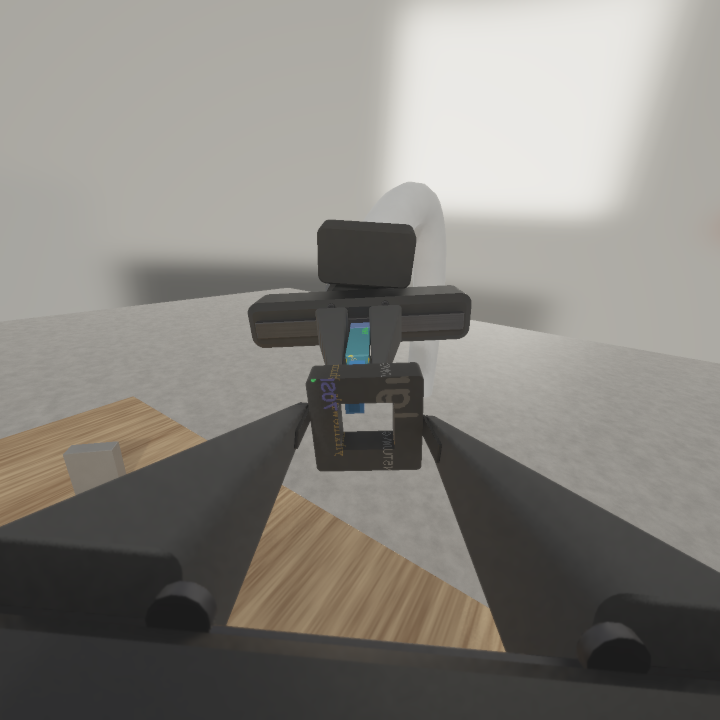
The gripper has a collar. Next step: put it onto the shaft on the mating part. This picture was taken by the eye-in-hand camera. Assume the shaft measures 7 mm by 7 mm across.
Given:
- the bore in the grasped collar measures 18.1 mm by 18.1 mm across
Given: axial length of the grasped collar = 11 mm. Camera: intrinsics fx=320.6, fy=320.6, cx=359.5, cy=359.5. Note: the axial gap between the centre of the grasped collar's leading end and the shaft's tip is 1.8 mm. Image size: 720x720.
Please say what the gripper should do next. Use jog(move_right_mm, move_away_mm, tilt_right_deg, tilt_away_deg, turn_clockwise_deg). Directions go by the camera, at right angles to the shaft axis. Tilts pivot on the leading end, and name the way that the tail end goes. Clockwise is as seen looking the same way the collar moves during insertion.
jog(-4.6, 0.5, 0, 0, 0)

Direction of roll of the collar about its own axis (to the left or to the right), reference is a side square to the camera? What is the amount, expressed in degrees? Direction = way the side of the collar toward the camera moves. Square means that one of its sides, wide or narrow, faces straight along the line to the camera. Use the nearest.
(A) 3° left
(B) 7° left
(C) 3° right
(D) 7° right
A

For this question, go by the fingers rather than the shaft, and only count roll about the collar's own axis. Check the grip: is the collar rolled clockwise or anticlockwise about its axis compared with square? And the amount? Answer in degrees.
anticlockwise, 9°
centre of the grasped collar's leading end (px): (367, 409)
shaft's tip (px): (354, 407)
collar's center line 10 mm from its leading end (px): (366, 426)
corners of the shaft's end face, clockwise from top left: (348, 403), (359, 402), (360, 412), (349, 412)
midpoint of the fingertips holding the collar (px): (366, 416)
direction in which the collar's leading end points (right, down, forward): [0.03, -0.40, 0.92]
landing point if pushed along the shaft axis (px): (367, 407)
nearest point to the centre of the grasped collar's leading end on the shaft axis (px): (354, 410)
